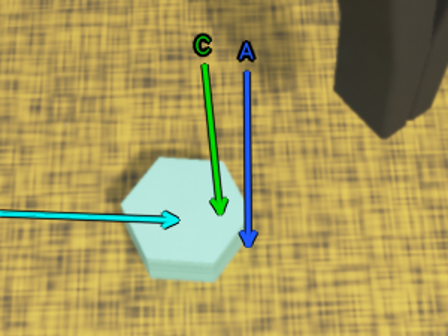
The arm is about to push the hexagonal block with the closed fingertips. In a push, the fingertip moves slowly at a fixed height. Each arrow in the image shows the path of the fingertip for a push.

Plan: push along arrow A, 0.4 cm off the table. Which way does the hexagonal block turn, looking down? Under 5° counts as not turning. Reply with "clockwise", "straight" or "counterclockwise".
clockwise
